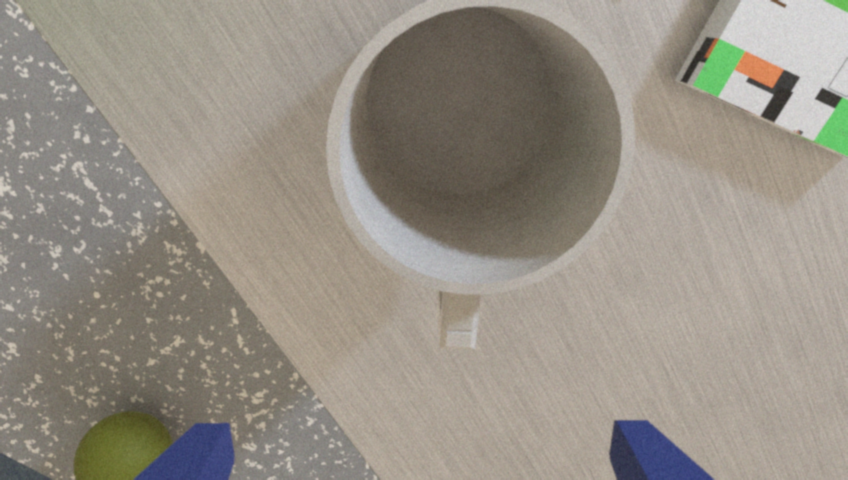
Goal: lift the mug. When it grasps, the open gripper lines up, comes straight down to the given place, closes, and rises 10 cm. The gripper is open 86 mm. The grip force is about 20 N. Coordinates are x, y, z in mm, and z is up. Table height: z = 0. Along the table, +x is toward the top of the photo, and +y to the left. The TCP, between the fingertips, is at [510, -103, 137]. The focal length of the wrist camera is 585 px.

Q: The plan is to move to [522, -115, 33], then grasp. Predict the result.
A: It's held firmly, and lifts cleanly.

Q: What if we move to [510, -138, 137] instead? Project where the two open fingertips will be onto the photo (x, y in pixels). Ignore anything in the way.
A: [385, 439] and [763, 436]

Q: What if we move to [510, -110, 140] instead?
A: [258, 447] and [644, 445]

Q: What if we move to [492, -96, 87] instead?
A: [265, 375] and [535, 373]
